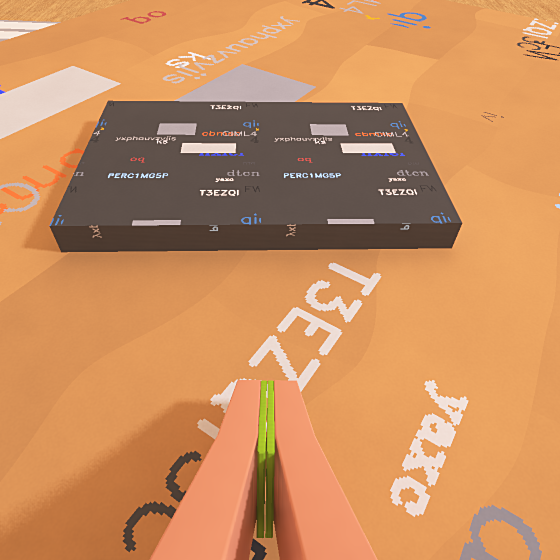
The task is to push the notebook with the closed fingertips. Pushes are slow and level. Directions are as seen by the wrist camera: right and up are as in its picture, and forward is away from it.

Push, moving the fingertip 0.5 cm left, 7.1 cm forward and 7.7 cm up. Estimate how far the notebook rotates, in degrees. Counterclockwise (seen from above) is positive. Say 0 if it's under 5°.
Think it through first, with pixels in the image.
The push goes from (266, 413) to (259, 176).
In the image, it goes mostly up.
The center of mass is at (259, 165).
The push's line passes through the center of mass.
Pushing up, through the center of mass, slides it with almost no turn.
Answer: 0

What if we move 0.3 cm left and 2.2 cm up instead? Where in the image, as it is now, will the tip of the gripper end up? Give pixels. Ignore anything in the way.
(255, 328)

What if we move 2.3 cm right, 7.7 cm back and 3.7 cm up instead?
(527, 246)
